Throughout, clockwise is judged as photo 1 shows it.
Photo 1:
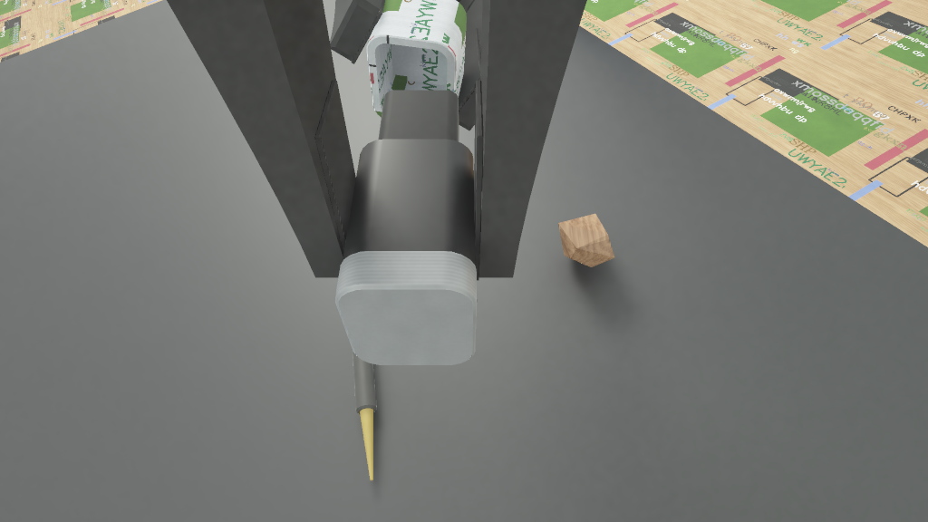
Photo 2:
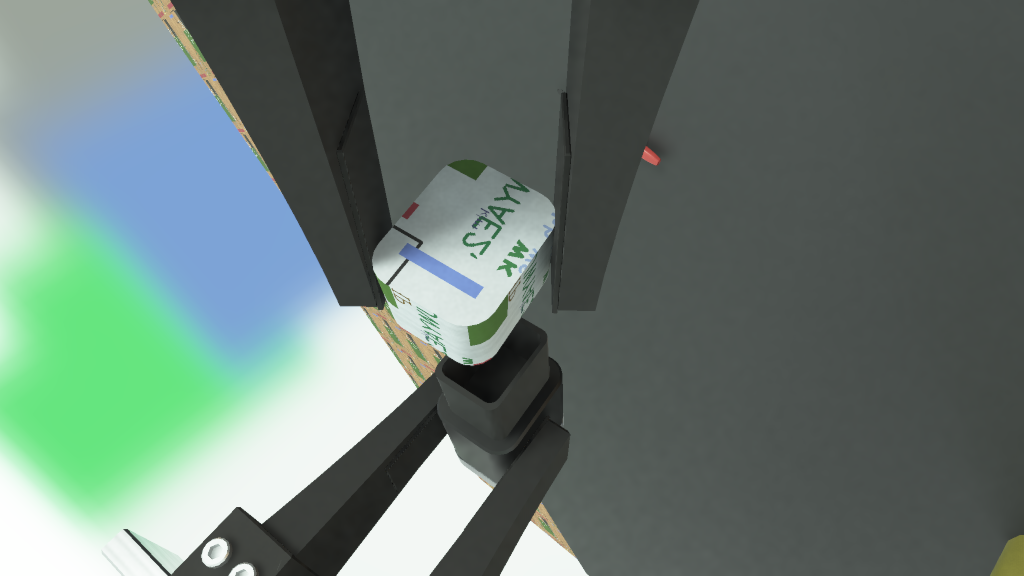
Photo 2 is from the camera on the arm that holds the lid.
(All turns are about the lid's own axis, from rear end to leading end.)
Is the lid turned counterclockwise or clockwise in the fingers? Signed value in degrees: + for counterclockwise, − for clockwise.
31
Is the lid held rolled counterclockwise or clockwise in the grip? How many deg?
Counterclockwise, 31°
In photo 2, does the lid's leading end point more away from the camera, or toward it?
Away
